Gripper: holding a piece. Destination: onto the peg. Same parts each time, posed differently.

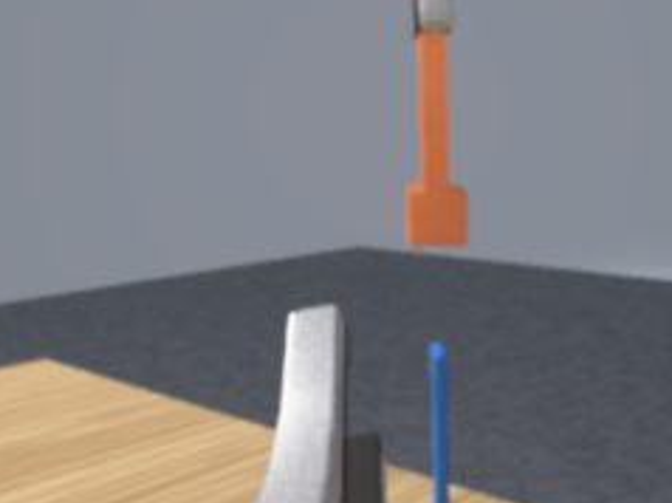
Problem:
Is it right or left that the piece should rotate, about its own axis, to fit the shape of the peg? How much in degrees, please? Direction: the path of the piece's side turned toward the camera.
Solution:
0°
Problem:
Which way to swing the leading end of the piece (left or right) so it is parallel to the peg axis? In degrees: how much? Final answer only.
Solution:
0°
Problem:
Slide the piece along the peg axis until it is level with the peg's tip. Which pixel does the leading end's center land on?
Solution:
[438, 347]

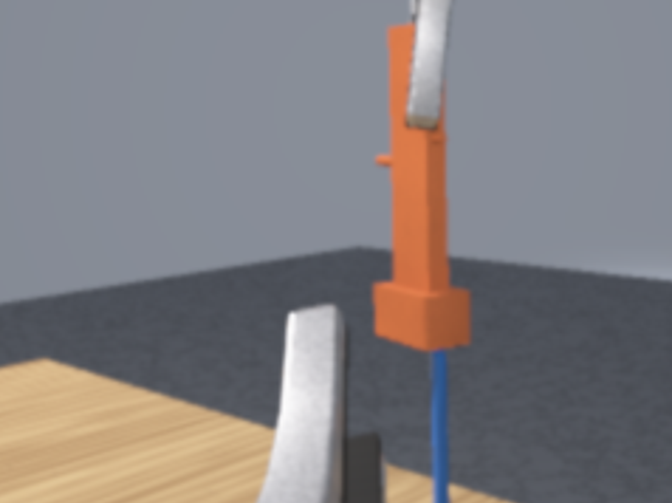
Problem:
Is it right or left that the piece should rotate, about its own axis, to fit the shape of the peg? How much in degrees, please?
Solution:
31° left
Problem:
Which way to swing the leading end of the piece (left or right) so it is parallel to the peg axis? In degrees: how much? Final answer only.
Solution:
0°
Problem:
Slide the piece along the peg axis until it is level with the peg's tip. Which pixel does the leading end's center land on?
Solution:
[422, 348]

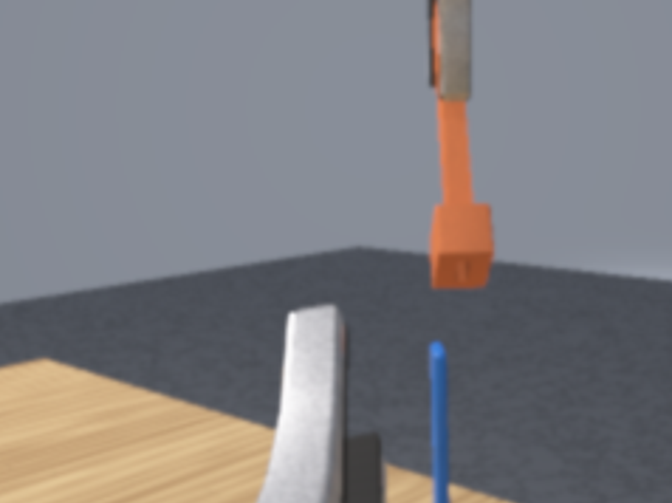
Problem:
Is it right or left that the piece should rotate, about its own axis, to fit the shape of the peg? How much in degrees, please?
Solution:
0°
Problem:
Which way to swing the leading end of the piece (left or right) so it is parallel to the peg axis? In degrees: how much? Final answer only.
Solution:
2° left
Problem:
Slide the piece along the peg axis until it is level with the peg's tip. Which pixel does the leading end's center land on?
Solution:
[464, 349]

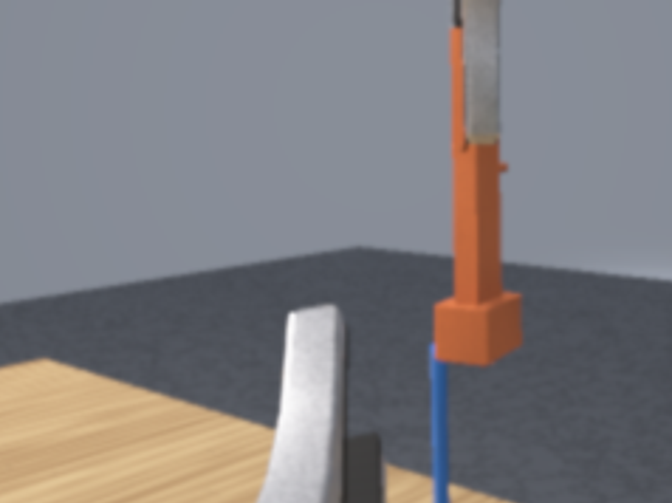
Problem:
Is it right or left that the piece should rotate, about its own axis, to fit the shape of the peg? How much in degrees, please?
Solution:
30° right
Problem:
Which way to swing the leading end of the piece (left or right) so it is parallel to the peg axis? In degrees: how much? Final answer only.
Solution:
0°
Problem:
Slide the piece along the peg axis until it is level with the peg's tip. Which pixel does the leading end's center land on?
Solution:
[479, 353]

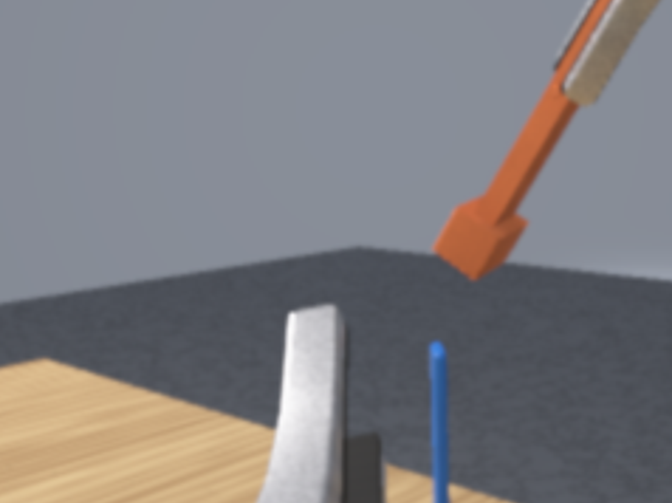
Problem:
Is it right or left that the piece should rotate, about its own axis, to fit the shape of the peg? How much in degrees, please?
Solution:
26° right
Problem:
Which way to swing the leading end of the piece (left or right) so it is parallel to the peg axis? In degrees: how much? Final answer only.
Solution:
29° right
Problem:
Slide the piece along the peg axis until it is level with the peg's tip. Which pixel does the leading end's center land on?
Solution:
[471, 340]

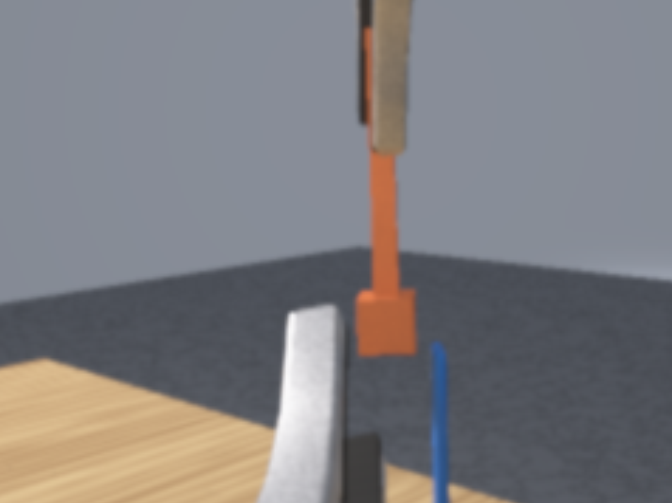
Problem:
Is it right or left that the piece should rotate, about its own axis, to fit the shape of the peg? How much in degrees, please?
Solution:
3° right
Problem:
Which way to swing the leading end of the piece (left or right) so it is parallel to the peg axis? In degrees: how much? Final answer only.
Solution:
1° left
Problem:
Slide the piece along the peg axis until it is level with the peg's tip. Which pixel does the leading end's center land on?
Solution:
[388, 352]

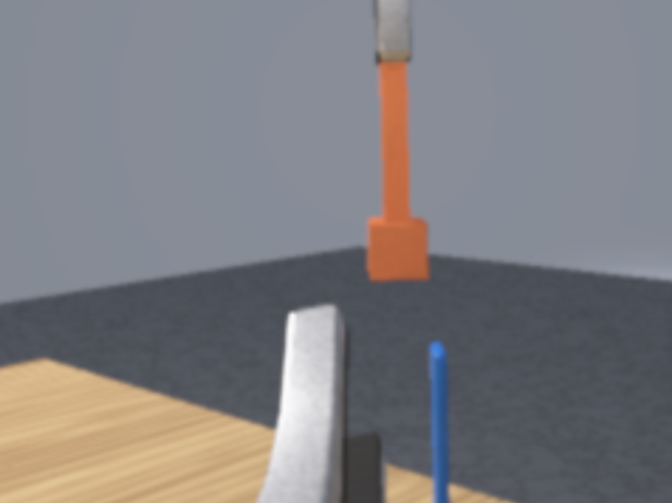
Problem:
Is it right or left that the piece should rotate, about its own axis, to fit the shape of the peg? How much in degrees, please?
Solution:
0°
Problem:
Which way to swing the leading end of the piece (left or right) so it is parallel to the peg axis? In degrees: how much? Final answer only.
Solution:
0°
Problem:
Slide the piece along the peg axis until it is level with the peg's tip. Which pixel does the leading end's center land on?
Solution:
[399, 356]

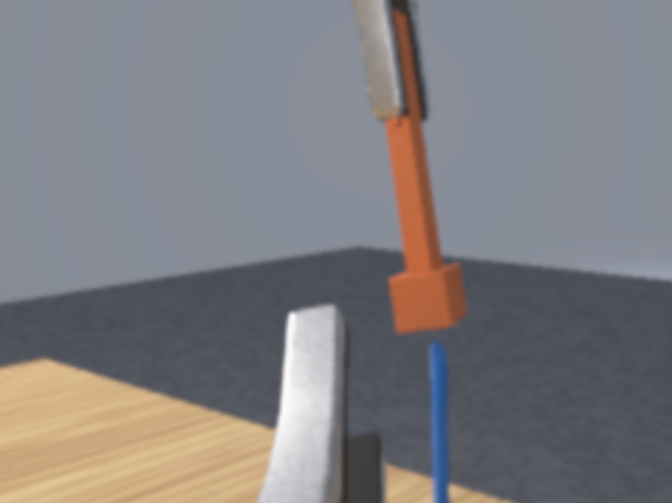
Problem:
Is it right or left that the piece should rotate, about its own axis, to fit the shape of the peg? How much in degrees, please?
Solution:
15° right
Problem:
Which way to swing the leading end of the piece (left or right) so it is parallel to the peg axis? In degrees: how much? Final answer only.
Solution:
7° left
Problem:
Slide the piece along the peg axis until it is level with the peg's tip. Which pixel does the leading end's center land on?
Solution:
[434, 349]
